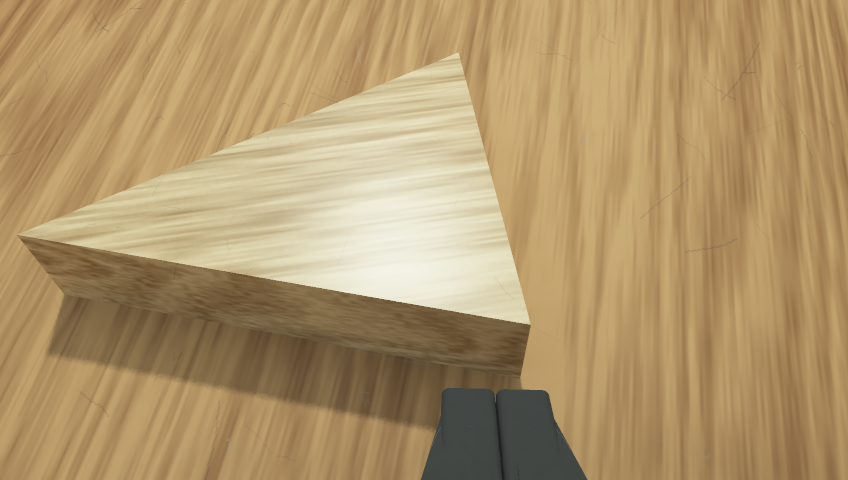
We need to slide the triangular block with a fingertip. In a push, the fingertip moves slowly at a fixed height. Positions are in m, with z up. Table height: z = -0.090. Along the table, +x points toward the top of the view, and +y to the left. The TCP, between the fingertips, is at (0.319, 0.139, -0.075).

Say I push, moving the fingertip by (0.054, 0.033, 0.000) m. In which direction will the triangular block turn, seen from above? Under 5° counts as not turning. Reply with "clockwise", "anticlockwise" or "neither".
anticlockwise
